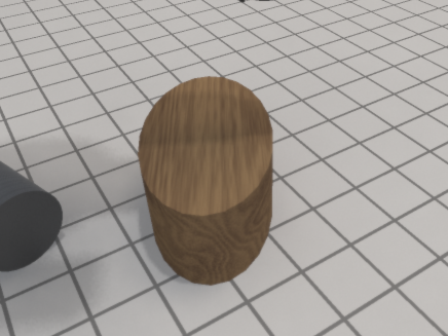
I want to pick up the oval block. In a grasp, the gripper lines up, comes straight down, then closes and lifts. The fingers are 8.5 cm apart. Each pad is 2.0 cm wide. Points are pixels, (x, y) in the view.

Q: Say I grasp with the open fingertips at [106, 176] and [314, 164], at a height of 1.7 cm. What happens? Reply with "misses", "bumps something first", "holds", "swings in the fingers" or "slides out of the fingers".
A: holds
